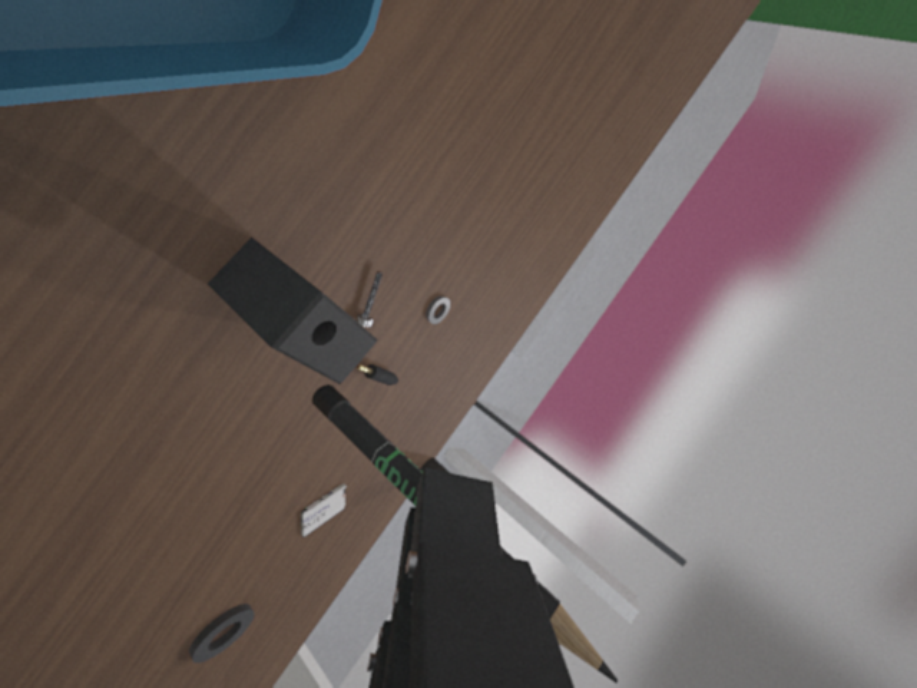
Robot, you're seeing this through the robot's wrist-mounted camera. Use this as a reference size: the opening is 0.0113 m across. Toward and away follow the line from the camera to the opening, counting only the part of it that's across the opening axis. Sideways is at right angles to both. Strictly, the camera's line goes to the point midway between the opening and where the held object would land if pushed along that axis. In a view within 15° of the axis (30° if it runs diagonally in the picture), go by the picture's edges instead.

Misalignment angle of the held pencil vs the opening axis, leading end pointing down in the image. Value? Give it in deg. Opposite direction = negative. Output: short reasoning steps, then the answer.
Leading end at (321, 393)
50 mm back along its center line: (400, 470)
If it were straight, that would be at (400, 471)
The difference has a component of 0.6 px up in the image
At about 2.89 px/mm, that's 0.6 / 2.89 = 0.2 mm
Its tail end leans asin(0.2 / 50) = 0° that way
Final answer: 0

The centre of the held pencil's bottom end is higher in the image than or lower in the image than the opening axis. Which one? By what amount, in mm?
lower, 18.1 mm

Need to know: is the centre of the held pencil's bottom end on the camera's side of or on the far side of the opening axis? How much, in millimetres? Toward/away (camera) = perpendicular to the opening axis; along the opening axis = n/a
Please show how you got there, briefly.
Leading end at (321, 393), opening at (324, 333)
Gap along the axis ≈ 3.4 mm
Pushed straight in, it lands at (317, 389)
Its miss has a component of 35.2 px away from the camera
Scale that way ≈ 1.62 px/mm
Offset = 35.2 / 1.62 = 21.7 mm
Final answer: far side, 21.7 mm

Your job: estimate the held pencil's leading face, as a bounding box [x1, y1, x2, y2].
[312, 385, 330, 402]

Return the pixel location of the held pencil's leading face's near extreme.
(316, 389)

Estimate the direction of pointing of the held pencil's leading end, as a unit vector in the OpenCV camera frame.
[-0.73, -0.50, 0.46]
